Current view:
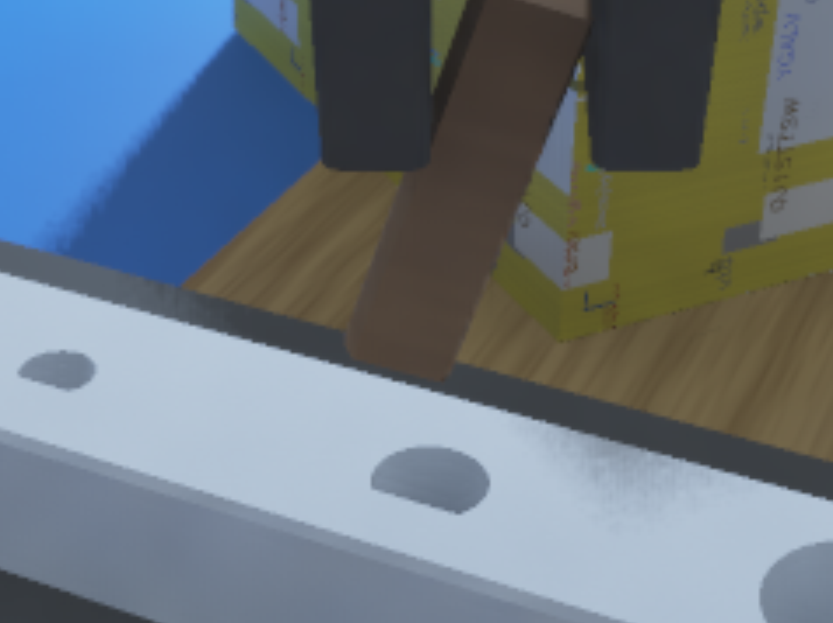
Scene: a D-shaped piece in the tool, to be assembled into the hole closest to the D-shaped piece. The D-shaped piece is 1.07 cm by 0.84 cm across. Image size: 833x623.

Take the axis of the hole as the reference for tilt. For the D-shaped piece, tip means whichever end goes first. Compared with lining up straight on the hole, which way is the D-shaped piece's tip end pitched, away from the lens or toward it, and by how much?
Away from the lens, 4°
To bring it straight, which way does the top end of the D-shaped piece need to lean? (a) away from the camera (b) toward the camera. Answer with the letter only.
a
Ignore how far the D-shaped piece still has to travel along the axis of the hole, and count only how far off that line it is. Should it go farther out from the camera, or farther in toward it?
Farther out from the camera, 4.1 mm.
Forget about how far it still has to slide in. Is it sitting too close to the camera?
Yes
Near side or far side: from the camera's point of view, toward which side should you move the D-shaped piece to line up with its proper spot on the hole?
Far side
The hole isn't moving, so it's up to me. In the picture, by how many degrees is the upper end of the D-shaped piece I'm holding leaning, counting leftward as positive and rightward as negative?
-16°
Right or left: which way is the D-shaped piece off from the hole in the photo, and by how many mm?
Left, 3.4 mm
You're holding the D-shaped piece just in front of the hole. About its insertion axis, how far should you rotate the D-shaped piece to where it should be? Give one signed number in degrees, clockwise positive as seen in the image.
+24°
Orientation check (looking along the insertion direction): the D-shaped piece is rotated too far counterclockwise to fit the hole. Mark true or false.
True
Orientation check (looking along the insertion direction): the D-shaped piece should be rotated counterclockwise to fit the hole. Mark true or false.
False
